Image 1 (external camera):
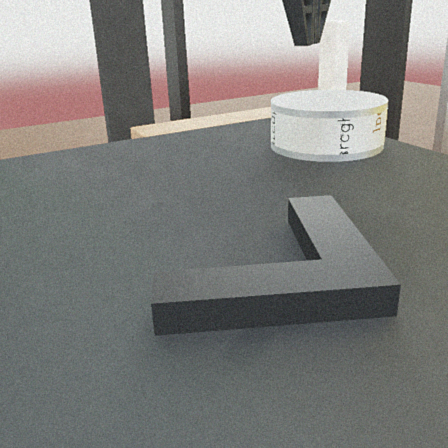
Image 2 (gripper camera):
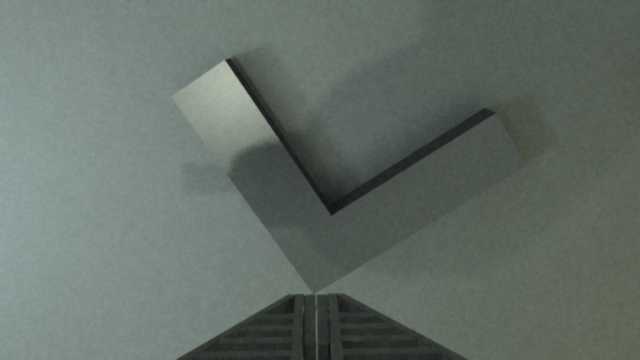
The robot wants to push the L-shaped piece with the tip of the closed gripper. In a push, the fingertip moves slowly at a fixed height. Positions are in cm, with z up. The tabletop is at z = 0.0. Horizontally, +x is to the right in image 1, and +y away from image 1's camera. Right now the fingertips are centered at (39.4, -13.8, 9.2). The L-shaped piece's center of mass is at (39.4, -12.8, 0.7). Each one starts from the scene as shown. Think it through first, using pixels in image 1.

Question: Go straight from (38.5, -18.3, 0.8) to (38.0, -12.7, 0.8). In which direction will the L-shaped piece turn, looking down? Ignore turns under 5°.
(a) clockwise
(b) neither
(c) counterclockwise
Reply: Center of mass: (298, 265)
Path: (291, 349) to (263, 262)
Looking along the push, its line passes 1.4 cm left of the center of mass.
Pushing on the left turns it clockwise.
Answer: a

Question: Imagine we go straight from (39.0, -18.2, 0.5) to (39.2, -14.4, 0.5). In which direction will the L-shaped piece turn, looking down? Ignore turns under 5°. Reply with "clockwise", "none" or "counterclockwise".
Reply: Center of mass: (298, 265)
Path: (306, 355) to (297, 290)
Looking along the push, its line passes 0.1 cm left of the center of mass.
That leaves almost no lever to turn it.
Answer: none

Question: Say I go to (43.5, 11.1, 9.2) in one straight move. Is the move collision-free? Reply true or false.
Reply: Path of the gripper's tip: (307, 44) to (312, 16)
Height above the table: 9.2 cm to 9.2 cm
Nothing is in the way.
Answer: true

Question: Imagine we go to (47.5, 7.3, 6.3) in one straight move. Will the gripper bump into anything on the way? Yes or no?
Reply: Path of the gripper's tip: (307, 44) to (374, 59)
Height above the table: 9.2 cm to 6.3 cm
Nothing is in the way.
Answer: No
